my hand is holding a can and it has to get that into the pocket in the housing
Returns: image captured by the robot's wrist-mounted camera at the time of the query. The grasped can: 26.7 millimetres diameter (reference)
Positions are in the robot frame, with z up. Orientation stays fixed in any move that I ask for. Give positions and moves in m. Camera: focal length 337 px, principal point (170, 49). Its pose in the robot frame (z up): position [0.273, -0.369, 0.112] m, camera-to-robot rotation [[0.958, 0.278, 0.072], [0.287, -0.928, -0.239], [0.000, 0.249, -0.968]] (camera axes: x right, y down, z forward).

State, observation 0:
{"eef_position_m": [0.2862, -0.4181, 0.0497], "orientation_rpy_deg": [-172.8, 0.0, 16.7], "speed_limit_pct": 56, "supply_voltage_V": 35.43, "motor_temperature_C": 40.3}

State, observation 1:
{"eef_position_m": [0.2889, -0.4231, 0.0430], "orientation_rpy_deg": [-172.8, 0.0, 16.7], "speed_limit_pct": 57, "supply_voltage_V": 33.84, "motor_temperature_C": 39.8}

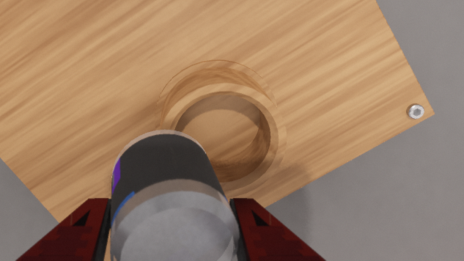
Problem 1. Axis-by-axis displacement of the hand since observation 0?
[0.0027, -0.0050, -0.0067]
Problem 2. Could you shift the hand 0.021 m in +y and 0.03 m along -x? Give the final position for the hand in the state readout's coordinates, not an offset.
[0.2589, -0.4021, 0.0430]
